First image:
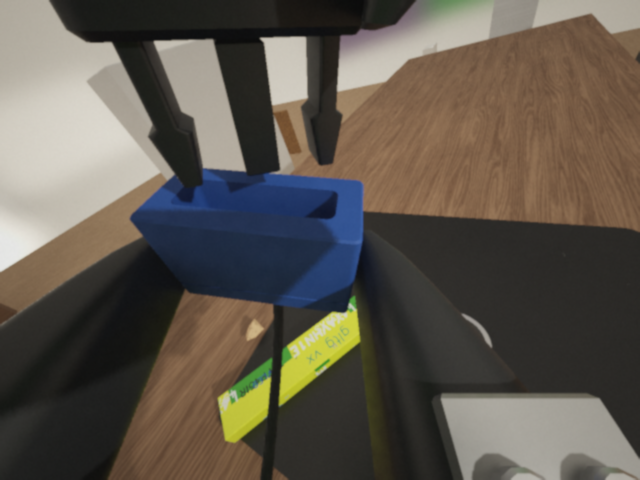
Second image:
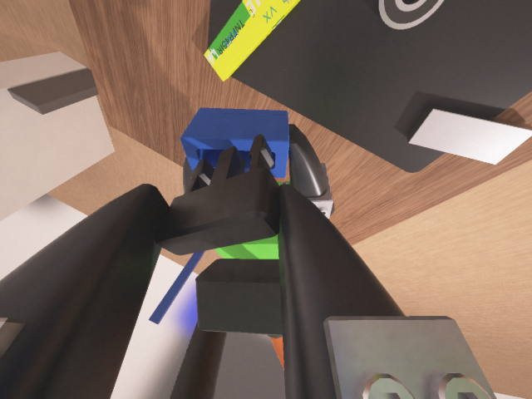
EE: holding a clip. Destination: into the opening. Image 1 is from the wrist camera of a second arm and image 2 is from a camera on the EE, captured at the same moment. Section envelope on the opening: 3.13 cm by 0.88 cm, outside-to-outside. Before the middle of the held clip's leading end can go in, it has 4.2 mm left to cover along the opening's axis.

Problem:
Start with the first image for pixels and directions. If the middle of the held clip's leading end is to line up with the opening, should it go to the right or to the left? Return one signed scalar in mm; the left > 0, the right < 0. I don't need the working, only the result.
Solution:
2.3

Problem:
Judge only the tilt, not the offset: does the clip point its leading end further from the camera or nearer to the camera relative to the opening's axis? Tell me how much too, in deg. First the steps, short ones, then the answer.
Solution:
Leading end at (261, 165)
20 mm back along its center line: (233, 22)
If it were straight, that would be at (233, 22)
The difference has a component of 0.1 px nearer to the camera
At about 0.7 px/mm, that's 0.1 / 0.7 = 0.1 mm
Its back end leans asin(0.1 / 20) = 0° that way
Answer: 0°

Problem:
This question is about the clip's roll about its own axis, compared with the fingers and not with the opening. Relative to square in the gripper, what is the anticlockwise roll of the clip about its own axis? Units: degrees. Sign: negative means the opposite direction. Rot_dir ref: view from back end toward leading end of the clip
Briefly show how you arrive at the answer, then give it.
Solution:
Across its leading end, its midline runs from (185, 176) to (327, 154)
Square in the fingers, that would run from (194, 159) to (331, 170)
So it's rolled about 27° anticlockwise
Answer: 27

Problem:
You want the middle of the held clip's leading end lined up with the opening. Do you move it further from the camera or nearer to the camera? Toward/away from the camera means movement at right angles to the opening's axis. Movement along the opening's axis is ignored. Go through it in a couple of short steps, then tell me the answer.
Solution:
The first image: leading end at (261, 165), opening at (256, 197)
The second image: leading end at (234, 156), opening at (236, 159)
Let g be the gap along the axis, d the offset away from the first image's camera, and s the offset to the right in the first image
s ≈ 2.3 mm
In the first image it looks 5.8 mm out along the axis: 0.82 g + 0.57 d - 0.02 s = 5.8
In the second image it looks -1.0 mm out along the axis: 0.63 g - 0.58 d - 0.53 s = -1.0
Solving: g = 4.2 mm, d = 4.2 mm
Answer: Nearer

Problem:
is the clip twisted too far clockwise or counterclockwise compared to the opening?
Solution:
counterclockwise

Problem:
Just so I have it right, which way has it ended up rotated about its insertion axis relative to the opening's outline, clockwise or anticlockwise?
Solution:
Anticlockwise

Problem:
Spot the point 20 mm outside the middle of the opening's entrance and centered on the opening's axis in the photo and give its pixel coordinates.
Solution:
(225, 70)

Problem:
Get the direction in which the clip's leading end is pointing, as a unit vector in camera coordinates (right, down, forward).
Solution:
[-0.01, 0.68, 0.73]

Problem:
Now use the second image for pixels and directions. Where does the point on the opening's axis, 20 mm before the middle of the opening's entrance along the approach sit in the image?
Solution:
(226, 196)

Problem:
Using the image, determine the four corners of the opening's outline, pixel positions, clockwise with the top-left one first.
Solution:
(195, 148), (275, 151), (274, 169), (200, 166)

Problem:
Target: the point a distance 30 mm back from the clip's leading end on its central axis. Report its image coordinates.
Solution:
(215, 224)

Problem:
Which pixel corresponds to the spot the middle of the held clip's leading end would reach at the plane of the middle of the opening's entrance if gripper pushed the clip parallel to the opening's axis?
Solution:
(235, 149)

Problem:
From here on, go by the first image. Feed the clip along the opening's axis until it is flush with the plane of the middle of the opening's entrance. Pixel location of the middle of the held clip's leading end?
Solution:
(264, 183)

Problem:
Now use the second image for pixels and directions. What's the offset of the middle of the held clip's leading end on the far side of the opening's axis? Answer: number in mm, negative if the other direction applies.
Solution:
-4.6

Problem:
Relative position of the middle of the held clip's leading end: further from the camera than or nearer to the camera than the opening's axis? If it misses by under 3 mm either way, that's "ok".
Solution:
Nearer

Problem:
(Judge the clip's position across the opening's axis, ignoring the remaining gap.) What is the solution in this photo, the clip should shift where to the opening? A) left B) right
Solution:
B

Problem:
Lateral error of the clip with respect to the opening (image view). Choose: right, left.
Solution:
Left
